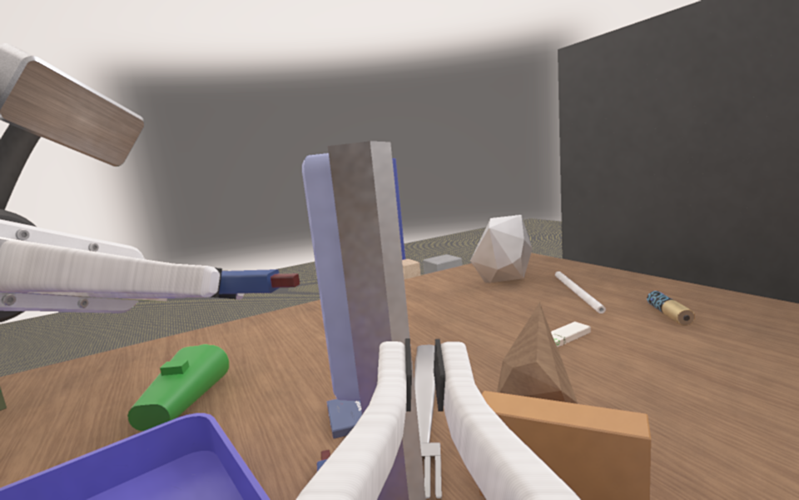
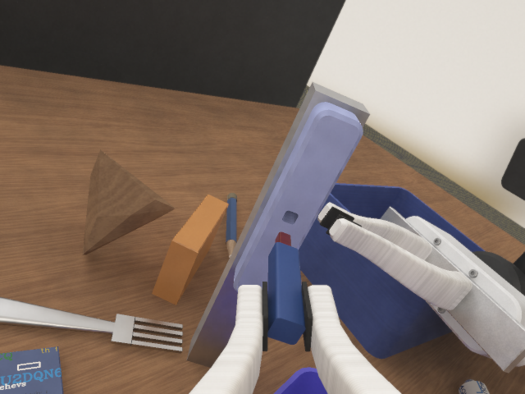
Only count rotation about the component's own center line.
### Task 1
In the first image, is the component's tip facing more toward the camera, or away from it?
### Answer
Toward
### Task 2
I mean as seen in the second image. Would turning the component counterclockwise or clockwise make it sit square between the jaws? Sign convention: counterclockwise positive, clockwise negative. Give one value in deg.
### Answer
22
